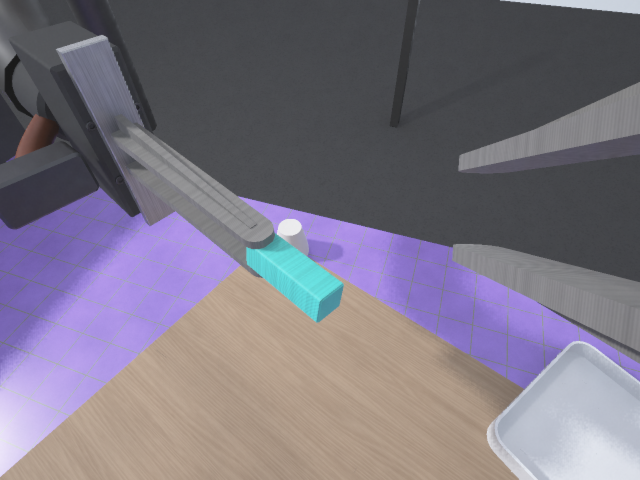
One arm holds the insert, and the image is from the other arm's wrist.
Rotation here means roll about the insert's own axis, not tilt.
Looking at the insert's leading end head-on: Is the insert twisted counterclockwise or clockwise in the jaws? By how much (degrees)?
Clockwise, 10°
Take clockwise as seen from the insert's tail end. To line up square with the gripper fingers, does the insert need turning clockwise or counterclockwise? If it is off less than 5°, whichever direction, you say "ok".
Clockwise
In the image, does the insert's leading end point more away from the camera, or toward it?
Toward
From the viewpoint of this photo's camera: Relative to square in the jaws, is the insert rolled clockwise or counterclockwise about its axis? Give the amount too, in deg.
Clockwise, 10°
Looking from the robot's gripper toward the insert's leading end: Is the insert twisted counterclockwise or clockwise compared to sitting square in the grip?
Counterclockwise
